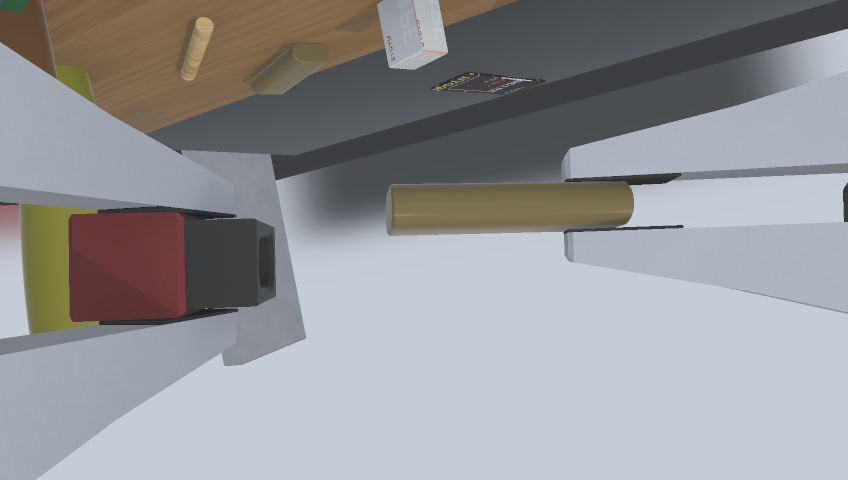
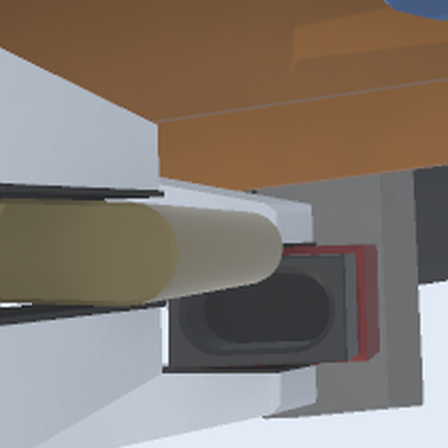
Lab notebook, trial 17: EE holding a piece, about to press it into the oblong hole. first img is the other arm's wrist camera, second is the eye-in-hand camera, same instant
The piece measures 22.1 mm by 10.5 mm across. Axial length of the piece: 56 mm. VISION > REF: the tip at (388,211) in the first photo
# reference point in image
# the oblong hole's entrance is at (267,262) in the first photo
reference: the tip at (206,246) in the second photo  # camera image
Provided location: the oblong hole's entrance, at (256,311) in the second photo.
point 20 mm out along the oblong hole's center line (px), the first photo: (354,259)
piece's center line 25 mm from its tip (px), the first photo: (491,209)
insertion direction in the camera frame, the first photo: [-0.99, 0.03, -0.13]
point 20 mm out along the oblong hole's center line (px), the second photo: (228,319)
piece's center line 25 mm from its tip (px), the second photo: (156,248)
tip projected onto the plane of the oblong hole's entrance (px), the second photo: (249,245)
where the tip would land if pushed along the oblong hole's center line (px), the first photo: (265,213)
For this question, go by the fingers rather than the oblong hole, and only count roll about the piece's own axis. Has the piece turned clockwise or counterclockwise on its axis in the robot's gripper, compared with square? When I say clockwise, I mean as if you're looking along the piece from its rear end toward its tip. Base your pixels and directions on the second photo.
clockwise
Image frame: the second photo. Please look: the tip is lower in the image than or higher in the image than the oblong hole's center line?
higher
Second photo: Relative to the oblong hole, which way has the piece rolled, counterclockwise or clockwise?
clockwise
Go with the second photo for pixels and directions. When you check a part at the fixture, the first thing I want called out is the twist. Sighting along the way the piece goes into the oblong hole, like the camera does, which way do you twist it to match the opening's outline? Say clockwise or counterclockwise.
counterclockwise
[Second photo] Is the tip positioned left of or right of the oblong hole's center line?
left
